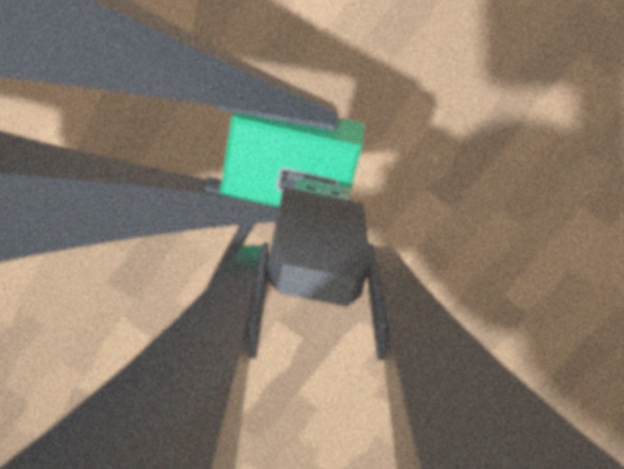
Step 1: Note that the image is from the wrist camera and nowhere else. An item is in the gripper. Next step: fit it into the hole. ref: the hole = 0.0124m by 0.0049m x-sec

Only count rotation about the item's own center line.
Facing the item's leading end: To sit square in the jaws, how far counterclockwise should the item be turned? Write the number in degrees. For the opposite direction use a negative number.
-11.5
